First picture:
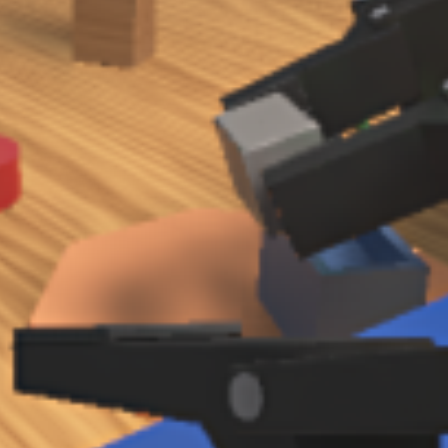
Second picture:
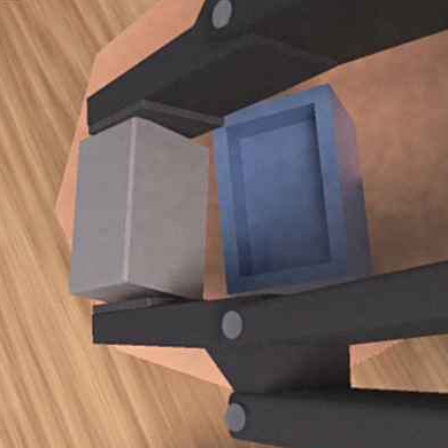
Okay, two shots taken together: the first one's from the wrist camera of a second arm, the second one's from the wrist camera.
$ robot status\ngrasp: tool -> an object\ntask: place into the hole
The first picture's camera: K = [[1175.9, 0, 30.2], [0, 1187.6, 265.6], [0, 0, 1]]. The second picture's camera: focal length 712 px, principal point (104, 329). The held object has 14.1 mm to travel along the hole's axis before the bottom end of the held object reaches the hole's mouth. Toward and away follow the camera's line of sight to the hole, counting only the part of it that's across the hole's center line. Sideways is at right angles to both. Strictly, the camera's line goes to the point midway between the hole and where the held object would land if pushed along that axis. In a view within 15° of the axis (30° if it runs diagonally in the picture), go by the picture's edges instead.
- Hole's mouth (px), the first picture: (342, 233)
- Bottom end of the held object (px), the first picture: (287, 203)
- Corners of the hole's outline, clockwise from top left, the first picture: (280, 208), (353, 203), (410, 261), (330, 268)
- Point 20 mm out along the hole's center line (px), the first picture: (350, 164)
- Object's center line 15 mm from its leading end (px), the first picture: (271, 150)
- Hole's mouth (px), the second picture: (276, 191)
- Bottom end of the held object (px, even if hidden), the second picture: (177, 232)
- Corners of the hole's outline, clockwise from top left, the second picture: (225, 127), (314, 102), (331, 262), (239, 277)
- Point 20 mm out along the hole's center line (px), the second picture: (247, 169)
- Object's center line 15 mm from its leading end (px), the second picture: (129, 216)
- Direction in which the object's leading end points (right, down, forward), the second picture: [0.76, 0.15, 0.63]
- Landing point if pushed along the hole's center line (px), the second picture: (201, 243)
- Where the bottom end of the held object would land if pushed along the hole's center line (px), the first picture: (282, 253)

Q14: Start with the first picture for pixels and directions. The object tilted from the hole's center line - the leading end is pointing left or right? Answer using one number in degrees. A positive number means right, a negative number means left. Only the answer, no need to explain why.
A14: 20

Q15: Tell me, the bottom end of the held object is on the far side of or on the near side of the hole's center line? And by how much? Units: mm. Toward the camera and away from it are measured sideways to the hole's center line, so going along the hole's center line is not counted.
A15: 16.0 mm to the near side

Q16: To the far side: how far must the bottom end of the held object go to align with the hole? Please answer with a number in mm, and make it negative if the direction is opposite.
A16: 16.0

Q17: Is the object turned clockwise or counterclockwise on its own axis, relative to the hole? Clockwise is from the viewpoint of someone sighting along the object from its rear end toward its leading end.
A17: Clockwise

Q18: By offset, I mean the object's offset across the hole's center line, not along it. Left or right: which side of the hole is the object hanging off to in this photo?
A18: left

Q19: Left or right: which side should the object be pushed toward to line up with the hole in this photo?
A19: right

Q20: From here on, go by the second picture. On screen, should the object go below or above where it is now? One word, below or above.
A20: above

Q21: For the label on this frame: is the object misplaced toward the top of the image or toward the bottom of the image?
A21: Bottom
